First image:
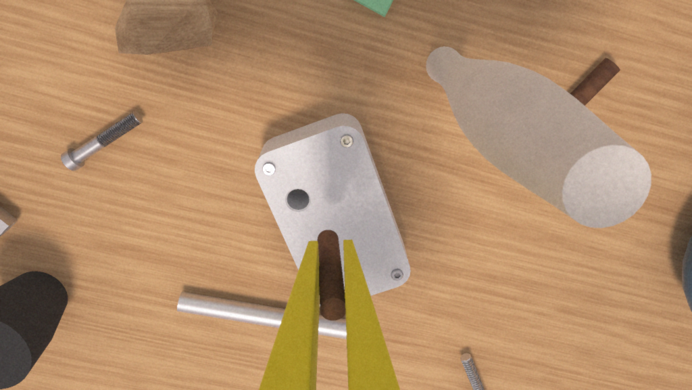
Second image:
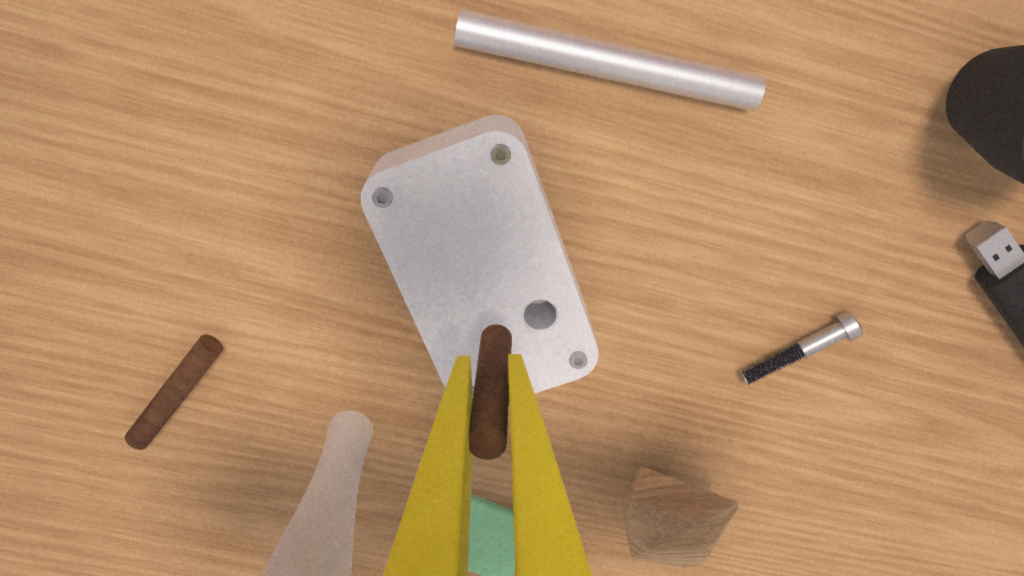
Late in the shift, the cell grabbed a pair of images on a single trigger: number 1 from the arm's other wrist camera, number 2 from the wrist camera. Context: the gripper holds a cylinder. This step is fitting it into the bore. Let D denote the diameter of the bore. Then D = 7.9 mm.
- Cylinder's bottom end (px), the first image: (327, 239)
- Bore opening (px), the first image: (298, 200)
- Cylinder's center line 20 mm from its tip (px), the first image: (330, 270)
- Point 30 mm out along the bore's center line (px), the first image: (291, 238)
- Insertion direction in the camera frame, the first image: [-0.02, -0.37, 0.93]
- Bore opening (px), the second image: (540, 316)
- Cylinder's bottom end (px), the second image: (496, 338)
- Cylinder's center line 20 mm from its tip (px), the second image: (492, 385)
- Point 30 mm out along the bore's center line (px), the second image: (548, 378)
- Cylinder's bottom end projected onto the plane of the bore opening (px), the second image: (496, 297)
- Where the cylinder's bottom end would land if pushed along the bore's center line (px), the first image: (328, 212)

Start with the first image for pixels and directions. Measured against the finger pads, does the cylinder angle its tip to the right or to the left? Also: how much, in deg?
3 deg left

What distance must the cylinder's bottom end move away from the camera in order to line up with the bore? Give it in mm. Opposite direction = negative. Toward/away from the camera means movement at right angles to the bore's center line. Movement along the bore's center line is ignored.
-3.8

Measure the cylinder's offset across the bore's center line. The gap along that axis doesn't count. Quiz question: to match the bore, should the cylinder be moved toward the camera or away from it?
Toward it

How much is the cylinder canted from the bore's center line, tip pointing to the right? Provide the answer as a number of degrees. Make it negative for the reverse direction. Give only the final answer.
-3

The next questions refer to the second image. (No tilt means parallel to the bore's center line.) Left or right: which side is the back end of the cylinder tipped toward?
Left

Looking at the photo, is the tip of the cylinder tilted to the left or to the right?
To the right.
